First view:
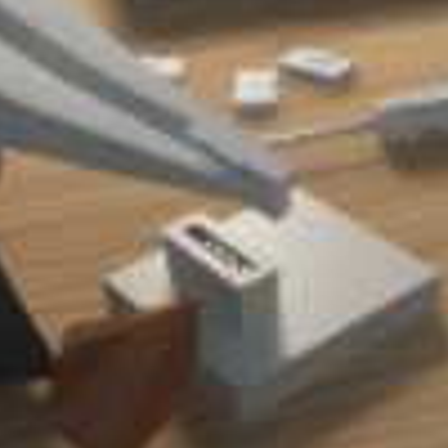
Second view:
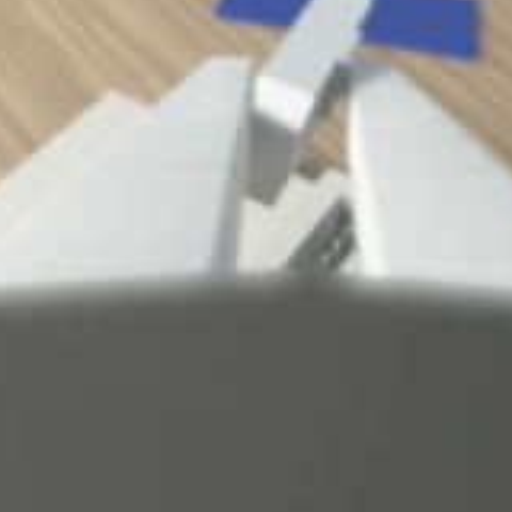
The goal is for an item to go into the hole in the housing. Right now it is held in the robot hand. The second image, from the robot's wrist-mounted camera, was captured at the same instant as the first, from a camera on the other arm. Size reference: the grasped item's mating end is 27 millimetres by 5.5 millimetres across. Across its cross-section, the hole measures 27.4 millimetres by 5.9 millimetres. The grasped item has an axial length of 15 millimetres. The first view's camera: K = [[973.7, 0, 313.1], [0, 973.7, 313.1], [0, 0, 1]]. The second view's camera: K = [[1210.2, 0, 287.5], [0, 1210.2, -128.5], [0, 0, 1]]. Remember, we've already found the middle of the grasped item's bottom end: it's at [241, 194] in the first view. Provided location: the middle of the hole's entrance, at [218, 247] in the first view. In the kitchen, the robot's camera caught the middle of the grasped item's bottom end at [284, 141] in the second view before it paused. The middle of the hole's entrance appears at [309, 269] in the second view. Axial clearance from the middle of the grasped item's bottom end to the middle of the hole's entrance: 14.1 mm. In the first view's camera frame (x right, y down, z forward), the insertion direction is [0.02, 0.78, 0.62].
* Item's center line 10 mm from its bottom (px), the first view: [240, 164]
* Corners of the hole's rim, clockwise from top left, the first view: [178, 229], [196, 221], [260, 265], [241, 275]
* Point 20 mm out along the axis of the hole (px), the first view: [212, 179]
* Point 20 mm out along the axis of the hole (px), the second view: [329, 135]
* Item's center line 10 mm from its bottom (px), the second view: [308, 68]
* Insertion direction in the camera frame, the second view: [-0.10, 0.89, 0.45]
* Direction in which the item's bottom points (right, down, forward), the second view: [-0.28, 0.90, 0.33]
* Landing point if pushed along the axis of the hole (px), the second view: [272, 232]
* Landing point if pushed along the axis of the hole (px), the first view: [245, 241]

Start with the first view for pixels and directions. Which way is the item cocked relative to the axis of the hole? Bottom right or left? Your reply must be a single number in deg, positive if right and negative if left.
-1

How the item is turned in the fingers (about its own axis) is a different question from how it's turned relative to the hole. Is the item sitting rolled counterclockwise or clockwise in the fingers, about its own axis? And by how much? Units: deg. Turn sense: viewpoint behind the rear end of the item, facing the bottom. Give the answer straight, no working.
Clockwise, 16°

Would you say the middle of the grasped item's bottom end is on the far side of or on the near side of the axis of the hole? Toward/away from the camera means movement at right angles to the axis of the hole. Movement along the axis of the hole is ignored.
Far side

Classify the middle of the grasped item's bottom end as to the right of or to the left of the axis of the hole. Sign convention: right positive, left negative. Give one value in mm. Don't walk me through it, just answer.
+7

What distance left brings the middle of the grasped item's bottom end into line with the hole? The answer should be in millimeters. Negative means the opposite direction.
+7

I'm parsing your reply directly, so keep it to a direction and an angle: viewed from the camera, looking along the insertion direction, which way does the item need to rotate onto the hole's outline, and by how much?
clockwise 12°

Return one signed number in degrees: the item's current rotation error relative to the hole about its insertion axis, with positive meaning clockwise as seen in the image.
-12

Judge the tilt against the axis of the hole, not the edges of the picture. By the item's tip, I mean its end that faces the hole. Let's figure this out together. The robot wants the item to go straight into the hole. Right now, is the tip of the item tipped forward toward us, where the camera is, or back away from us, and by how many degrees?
Back away from us, 13 degrees.

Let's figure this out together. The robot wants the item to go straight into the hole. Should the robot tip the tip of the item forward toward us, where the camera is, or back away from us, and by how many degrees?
Forward toward us, 13 degrees.
